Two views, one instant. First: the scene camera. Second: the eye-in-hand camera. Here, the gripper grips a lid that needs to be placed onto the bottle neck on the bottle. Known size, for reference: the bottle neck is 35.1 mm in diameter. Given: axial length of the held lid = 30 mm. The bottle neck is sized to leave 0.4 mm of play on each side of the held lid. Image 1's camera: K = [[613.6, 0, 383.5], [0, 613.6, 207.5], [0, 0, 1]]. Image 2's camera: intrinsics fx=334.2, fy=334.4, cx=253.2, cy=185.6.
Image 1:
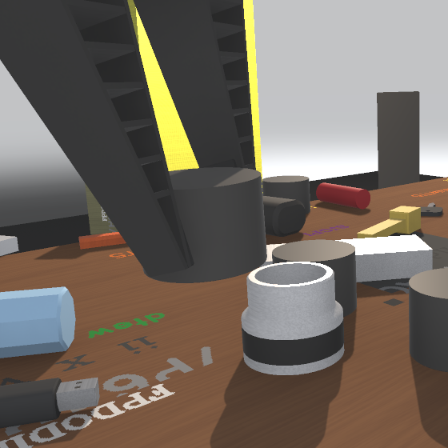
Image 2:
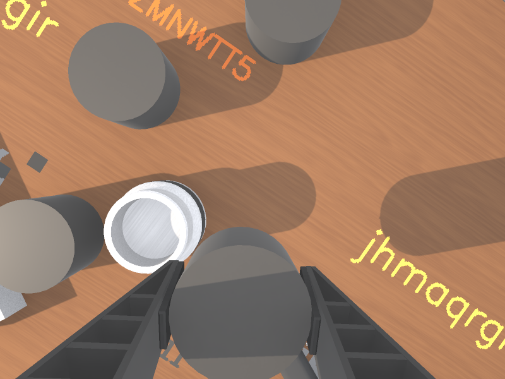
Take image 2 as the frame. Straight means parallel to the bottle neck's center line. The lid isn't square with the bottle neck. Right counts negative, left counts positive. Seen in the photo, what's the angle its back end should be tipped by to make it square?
2°

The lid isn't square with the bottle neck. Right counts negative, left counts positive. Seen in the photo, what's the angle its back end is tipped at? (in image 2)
-2°

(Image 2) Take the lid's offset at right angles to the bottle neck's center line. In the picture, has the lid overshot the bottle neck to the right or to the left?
It has overshot to the right.

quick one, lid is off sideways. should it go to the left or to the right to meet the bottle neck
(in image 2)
to the left

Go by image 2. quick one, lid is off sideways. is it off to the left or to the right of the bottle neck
to the right

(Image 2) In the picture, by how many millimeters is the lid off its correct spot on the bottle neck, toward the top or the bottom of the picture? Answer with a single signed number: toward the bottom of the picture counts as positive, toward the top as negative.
+15.2 mm

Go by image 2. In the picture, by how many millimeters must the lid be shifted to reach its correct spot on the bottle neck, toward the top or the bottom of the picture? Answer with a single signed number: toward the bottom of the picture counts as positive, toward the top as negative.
-15.2 mm
